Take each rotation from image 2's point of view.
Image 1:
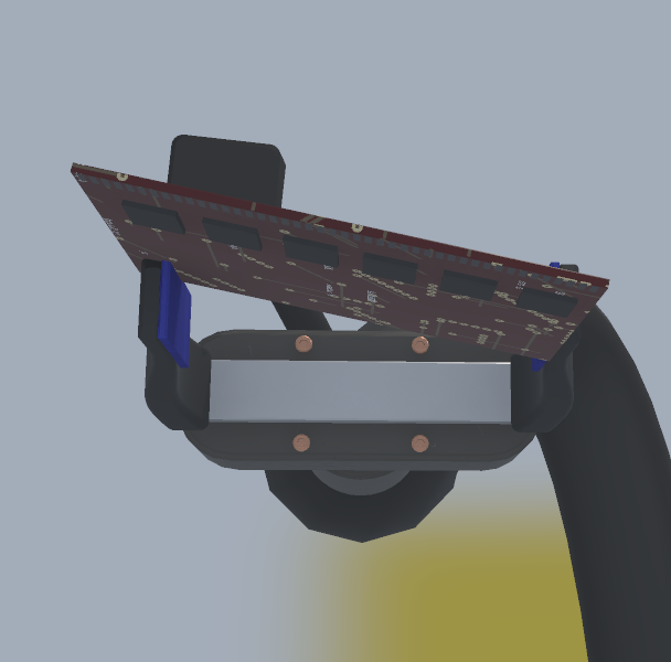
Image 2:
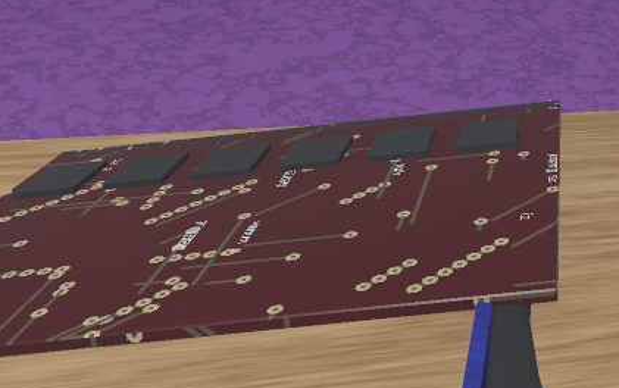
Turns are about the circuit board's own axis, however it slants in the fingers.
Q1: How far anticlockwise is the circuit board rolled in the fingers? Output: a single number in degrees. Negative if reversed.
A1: 12
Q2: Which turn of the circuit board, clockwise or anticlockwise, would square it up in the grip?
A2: clockwise
